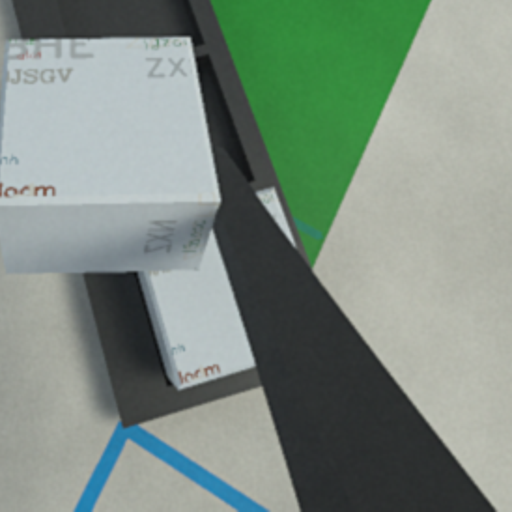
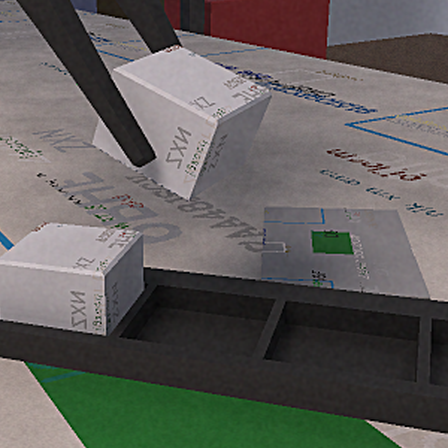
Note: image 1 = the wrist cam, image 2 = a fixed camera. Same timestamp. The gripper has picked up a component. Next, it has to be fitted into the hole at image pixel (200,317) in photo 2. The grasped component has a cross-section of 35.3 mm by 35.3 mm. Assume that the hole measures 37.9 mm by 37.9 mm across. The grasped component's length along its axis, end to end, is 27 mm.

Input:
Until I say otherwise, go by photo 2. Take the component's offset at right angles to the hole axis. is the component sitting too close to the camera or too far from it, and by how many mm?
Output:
too far from the camera, 27 mm

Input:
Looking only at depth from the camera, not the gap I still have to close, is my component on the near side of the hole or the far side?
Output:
It's on the far side.

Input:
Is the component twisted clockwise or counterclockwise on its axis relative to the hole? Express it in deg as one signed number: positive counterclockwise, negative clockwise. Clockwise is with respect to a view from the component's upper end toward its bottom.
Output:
-14

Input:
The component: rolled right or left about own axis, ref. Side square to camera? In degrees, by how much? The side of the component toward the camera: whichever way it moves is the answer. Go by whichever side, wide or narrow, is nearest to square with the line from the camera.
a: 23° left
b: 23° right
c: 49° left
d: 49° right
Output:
a

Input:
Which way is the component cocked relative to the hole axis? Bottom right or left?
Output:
Left

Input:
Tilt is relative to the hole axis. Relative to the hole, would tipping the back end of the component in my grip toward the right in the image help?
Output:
No

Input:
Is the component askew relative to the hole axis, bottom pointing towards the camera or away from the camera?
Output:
Away

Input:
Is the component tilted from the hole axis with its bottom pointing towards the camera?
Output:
No

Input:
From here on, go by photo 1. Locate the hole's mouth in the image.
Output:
[165, 133]

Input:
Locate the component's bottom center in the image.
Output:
[98, 190]

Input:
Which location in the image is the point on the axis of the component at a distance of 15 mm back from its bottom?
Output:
[100, 148]

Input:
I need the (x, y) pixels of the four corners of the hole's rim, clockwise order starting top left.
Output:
[81, 88], [208, 53], [255, 181], [119, 220]

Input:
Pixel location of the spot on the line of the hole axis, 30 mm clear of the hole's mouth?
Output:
[177, 101]

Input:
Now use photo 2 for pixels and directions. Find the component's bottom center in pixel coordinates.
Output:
[168, 157]

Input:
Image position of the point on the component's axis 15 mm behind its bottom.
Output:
[183, 114]

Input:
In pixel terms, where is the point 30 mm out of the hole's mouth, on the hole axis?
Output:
[201, 222]

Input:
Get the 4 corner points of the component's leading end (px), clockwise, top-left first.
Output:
[95, 147], [152, 119], [238, 166], [186, 200]

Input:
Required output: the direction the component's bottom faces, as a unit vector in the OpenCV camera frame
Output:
[-0.22, 0.78, 0.59]

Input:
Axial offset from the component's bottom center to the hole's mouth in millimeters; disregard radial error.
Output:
42 mm

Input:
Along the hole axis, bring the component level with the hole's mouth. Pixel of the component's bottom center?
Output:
[168, 280]

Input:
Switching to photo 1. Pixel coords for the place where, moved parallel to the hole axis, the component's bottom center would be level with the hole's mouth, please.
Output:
[100, 215]
